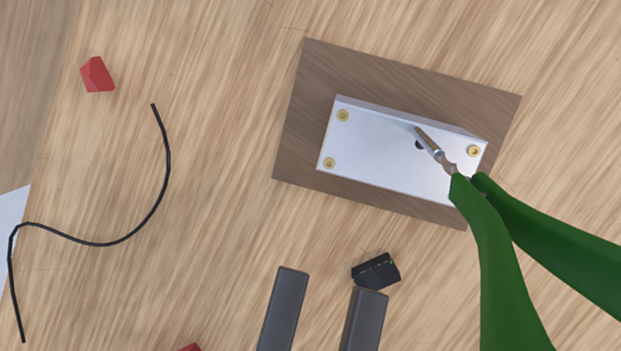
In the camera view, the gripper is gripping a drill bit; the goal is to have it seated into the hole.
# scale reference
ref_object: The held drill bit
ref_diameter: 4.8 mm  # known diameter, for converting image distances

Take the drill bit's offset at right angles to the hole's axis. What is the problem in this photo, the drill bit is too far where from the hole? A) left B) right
A

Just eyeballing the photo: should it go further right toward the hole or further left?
It should go further right.

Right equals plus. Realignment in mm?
3.5 mm

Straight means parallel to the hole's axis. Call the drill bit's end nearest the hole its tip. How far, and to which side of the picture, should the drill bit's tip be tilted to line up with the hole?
6° to the right

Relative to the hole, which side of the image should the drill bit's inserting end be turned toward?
Right

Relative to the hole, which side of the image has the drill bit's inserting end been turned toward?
Left

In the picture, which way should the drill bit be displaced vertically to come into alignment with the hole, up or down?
Down

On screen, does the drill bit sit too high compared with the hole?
Yes

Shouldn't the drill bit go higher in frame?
No

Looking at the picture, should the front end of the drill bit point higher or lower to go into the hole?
lower
